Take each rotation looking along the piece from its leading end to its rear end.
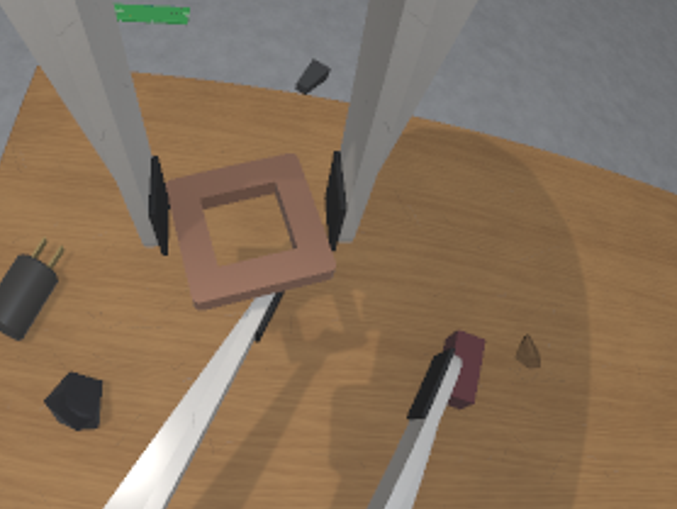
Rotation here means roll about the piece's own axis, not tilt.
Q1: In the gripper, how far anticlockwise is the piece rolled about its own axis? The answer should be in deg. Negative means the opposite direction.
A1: -13.2
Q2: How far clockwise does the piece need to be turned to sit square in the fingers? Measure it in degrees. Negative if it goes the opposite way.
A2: -13.2
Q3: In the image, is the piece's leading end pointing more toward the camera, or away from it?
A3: away
